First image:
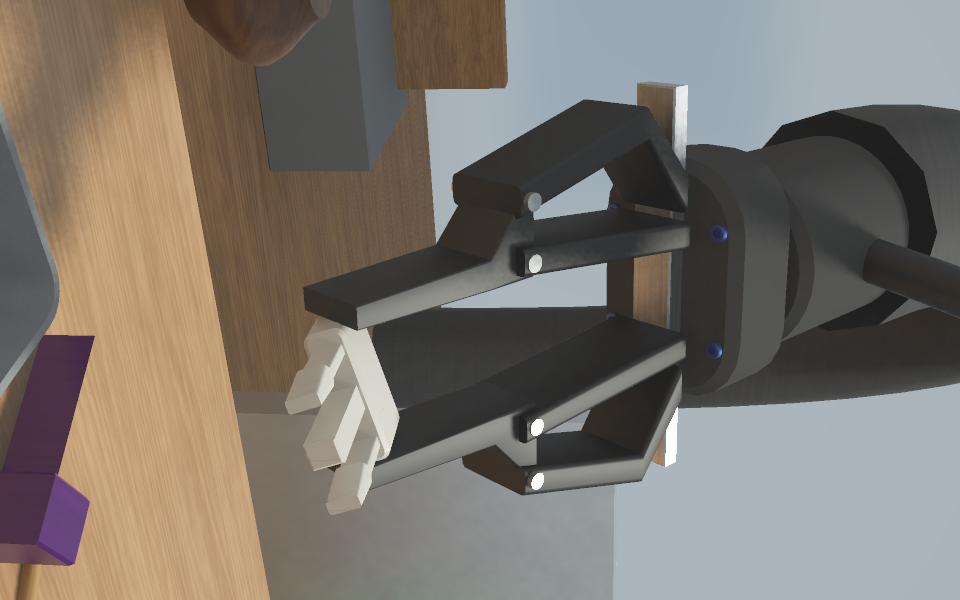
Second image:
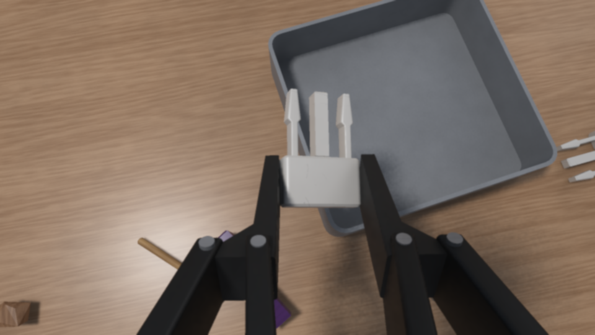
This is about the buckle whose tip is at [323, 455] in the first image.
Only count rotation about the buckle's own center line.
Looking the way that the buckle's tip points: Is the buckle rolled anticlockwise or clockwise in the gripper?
clockwise
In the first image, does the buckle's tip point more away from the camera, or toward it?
toward
